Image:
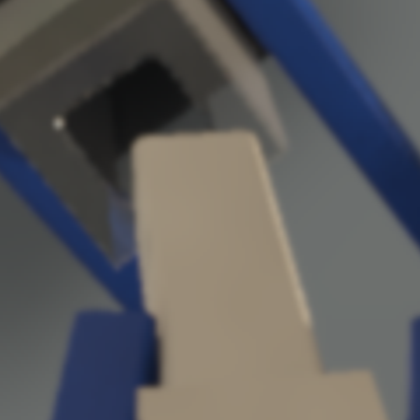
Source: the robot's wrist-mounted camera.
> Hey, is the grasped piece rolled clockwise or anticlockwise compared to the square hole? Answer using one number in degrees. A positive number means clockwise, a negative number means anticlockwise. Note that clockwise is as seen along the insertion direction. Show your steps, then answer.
Across its leading end, its midline runs from [134, 194] to [257, 186]
Matched to the square hole, that would run from [146, 223] to [246, 156]
So it's rolled about 33° clockwise
Final answer: 33
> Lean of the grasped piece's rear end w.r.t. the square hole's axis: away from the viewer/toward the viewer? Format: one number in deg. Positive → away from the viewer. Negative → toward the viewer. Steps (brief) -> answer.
If it were straight, the grasped piece would be seen about 23° from end-on
It's seen about 26° from end-on
Its rear end leans 26 - 23 = 3° away from the viewer, so its leading end points toward the viewer
Final answer: 3
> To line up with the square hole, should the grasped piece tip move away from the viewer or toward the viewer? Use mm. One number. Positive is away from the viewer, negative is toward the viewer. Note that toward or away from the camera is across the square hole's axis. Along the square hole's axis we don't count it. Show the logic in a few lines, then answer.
Leading end at [196, 190], square hole at [140, 132]
Gap along the axis ≈ 8.1 mm
Pushed straight in, it lands at [186, 144]
Its miss has a component of 20.3 px away from the viewer
Scale that way ≈ 13.6 px/mm
Offset = 20.3 / 13.6 = 1.5 mm
Final answer: -1.5
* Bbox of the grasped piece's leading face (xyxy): [132, 130, 258, 249]
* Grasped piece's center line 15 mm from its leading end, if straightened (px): [218, 292]
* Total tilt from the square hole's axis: 2°
